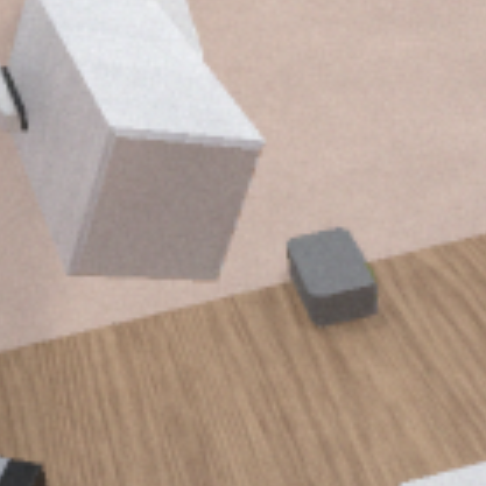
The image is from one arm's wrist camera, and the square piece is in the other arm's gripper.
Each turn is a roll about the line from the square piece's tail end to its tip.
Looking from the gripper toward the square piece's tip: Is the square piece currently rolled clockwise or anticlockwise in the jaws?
Anticlockwise

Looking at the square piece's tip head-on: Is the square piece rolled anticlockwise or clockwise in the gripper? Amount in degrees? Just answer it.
Clockwise, 23.0°

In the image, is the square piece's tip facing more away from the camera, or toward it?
Toward

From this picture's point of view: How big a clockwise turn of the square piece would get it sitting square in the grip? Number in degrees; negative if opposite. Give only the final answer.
-23.0
